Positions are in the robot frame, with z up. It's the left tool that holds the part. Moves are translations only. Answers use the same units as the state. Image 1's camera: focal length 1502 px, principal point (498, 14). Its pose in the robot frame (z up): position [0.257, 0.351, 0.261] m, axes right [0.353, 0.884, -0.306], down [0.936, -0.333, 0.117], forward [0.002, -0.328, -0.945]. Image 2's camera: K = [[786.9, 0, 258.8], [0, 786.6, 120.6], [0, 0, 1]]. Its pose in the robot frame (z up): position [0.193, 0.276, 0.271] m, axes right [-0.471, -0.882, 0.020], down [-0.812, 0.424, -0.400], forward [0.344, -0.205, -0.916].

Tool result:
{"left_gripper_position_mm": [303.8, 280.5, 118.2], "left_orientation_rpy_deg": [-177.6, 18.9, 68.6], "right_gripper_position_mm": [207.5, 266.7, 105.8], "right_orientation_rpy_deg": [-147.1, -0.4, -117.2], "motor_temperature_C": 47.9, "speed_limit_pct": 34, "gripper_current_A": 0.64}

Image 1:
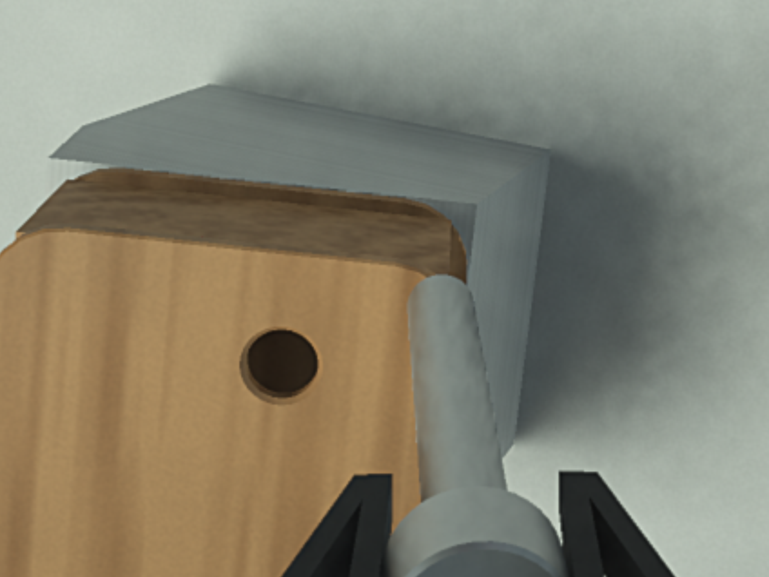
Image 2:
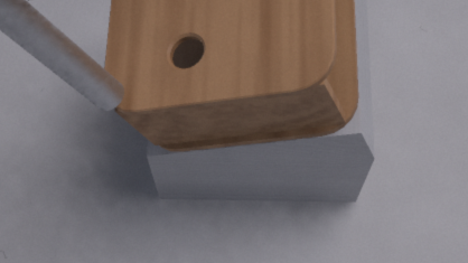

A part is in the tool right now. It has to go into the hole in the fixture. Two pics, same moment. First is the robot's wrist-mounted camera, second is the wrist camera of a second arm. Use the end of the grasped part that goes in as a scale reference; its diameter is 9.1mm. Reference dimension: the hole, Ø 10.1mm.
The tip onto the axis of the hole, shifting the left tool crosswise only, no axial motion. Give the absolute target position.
[304.8, 257.5, 125.0]
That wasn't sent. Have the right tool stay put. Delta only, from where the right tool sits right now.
[0.0, 0.0, 0.0]
